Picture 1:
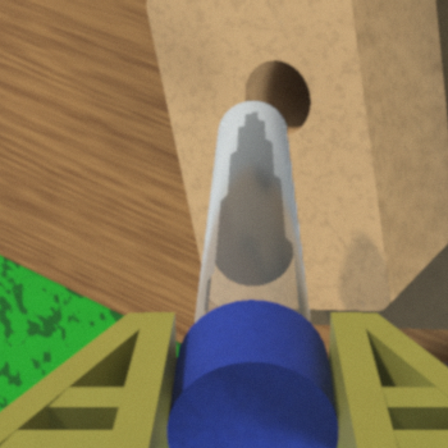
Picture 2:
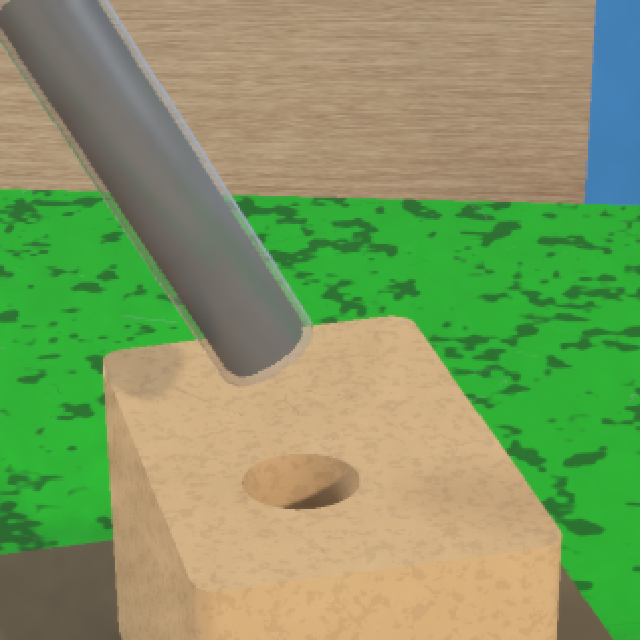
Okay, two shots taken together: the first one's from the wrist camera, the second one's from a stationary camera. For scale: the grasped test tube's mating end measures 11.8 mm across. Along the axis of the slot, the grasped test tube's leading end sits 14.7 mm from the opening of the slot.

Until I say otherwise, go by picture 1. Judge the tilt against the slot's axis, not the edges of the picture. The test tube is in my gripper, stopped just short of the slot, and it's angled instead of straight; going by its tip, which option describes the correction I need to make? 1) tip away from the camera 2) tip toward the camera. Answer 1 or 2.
2
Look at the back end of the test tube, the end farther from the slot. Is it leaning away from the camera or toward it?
Toward it
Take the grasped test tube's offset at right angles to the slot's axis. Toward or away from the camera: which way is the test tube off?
Toward the camera
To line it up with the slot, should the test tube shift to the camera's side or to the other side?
the other side
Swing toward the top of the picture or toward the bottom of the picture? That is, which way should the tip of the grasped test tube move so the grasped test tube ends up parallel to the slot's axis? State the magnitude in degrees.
Down, 14°
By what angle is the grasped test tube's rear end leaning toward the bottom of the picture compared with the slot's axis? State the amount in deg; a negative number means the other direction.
+14
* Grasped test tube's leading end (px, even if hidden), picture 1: (252, 134)
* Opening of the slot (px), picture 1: (277, 98)
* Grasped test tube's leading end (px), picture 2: (270, 356)
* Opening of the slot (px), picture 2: (301, 481)
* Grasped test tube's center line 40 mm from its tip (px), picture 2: (80, 63)
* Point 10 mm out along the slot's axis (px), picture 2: (300, 402)
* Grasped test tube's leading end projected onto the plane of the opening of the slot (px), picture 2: (273, 471)
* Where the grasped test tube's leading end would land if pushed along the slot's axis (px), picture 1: (292, 115)
